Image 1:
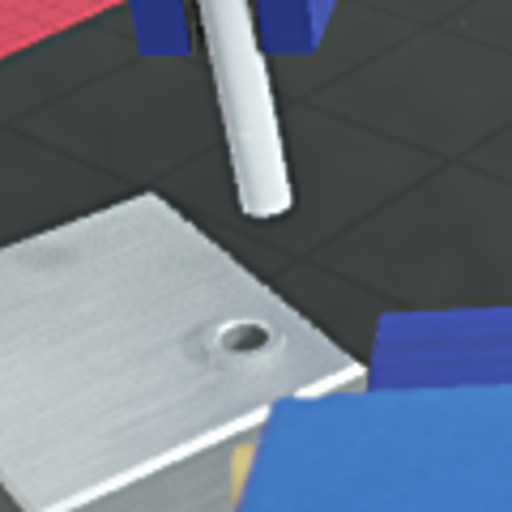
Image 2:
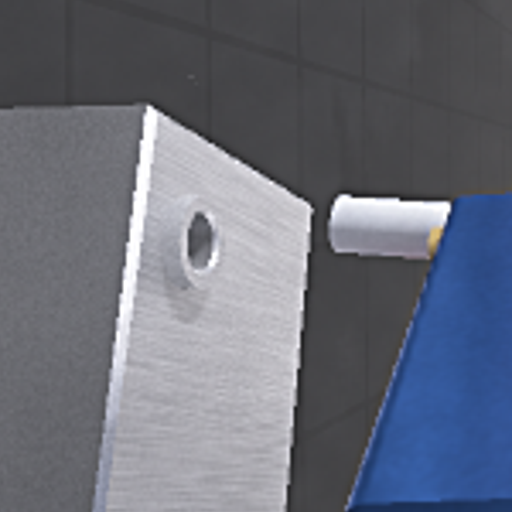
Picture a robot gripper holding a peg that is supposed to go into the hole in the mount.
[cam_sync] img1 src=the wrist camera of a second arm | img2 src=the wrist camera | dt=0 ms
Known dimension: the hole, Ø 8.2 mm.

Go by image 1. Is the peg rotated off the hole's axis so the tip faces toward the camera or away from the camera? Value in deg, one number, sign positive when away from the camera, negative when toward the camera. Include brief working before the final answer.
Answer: If it were straight, the peg would be seen about 59° from end-on
It's seen about 62° from end-on
Its tail end leans 62 - 59 = 3° away from the camera, so its tip points toward the camera
=> -3
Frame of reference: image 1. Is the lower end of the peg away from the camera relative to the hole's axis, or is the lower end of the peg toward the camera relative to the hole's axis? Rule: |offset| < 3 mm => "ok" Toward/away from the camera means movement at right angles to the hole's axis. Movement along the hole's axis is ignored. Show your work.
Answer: Image 1: tip at [266, 203], hole at [243, 335]
Image 2: tip at [339, 224], hole at [203, 242]
Let g be the gap along the axis, d the offset away from image 1's camera, and s the offset to the right in image 1
s ≈ 6.6 mm
In image 1 it looks 19.8 mm out along the axis: 0.82 g + 0.58 d - 0.01 s = 19.8
In image 2 it looks 17.0 mm out along the axis: 0.89 g - 0.28 d - 0.36 s = 17.0
Solving: g = 22.5 mm, d = 2.4 mm
=> ok
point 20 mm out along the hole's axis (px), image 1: [227, 231]
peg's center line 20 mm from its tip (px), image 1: [242, 87]
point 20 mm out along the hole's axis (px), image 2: [339, 240]
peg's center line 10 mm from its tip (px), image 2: [412, 229]
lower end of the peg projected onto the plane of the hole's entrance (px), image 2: [179, 226]
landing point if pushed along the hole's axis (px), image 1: [282, 321]
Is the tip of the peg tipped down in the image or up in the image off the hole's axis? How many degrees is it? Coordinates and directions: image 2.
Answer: 5 deg up
